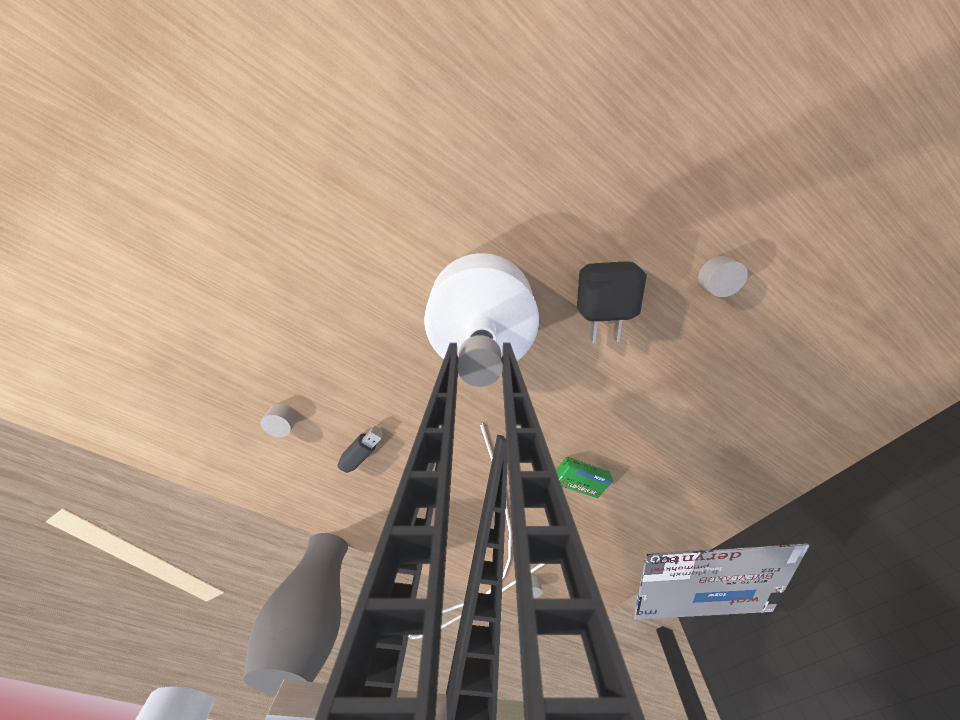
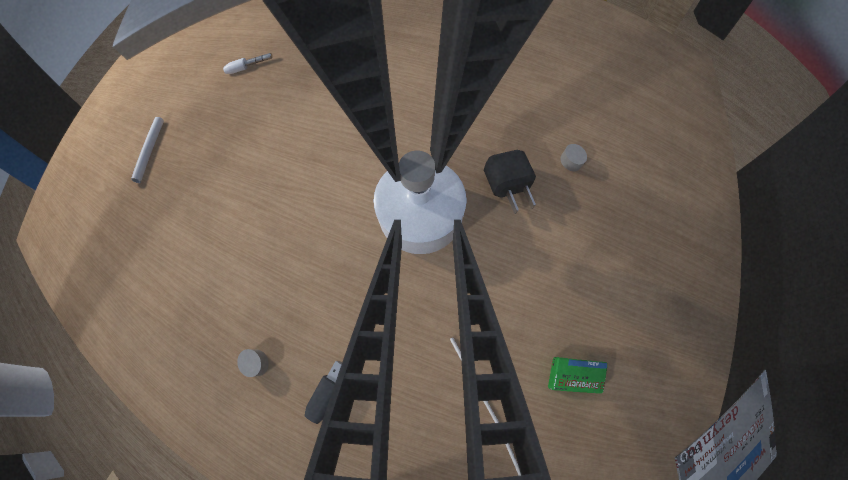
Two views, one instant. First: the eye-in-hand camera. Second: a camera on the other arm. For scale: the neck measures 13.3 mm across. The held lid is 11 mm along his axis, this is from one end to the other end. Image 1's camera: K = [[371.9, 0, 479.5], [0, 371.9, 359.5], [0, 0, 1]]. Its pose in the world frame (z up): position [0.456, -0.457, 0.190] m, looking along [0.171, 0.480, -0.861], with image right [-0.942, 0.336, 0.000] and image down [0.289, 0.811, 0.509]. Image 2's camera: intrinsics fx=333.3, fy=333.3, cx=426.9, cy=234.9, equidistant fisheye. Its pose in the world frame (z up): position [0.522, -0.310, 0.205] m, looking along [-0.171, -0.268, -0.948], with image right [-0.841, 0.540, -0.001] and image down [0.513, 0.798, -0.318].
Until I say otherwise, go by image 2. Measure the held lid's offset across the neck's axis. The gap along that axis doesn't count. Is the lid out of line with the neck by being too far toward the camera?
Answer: Yes
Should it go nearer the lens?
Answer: No
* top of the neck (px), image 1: (481, 340)
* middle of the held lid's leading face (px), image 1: (479, 354)
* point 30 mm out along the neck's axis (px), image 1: (482, 377)
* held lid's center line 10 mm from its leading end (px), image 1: (480, 366)
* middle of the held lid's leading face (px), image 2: (417, 176)
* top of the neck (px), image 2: (419, 184)
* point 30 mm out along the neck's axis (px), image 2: (417, 155)
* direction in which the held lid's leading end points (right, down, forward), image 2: [0.00, 0.31, 0.95]
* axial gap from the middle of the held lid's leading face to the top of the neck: 11.0 mm
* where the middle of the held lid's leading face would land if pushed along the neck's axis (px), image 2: (417, 186)
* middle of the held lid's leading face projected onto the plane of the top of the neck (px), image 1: (479, 341)
